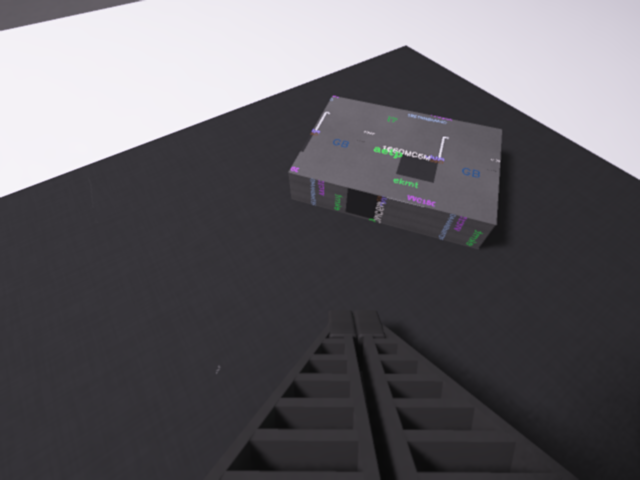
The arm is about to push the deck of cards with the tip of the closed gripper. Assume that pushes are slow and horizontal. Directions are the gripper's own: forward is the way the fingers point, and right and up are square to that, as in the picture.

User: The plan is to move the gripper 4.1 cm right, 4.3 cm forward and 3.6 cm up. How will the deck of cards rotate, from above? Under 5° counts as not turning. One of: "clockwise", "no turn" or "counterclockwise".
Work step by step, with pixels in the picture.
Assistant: The push goes from [352, 326] to [443, 196].
In the picture, it goes mostly up.
The center of mass is at [397, 164]. Projected to the push's height, it's at [398, 159].
The push's line passes right of the center of mass.
Pushing up, right of the center of mass, turns it counterclockwise.
Answer: counterclockwise
